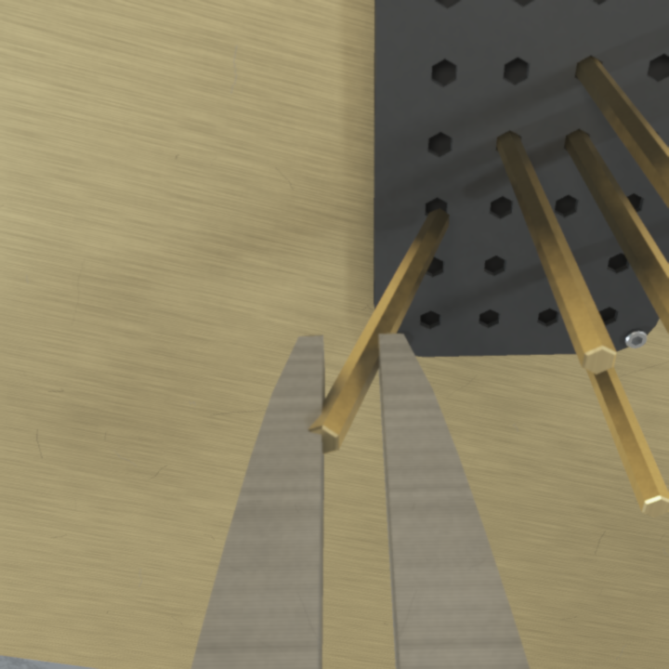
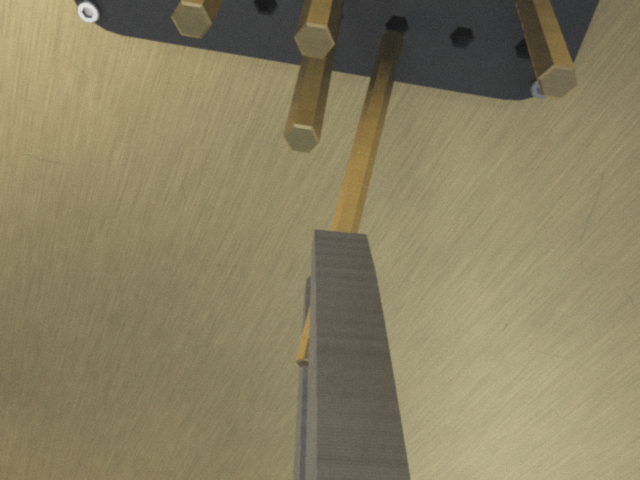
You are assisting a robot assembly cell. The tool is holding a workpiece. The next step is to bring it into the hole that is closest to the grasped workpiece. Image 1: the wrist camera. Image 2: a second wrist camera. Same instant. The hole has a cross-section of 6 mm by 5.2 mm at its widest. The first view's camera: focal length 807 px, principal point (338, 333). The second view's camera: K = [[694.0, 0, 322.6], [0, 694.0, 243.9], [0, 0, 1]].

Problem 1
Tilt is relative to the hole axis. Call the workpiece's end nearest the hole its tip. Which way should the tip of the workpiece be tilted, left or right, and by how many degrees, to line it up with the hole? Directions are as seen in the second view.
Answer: Left, 8 degrees

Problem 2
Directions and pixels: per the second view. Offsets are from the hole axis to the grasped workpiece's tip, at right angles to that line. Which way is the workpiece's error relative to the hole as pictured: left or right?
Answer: Left

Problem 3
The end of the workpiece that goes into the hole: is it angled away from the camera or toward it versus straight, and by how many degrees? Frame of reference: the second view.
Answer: Toward the camera, 16°

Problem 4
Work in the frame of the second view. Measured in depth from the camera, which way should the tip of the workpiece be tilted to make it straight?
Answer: Away from the camera
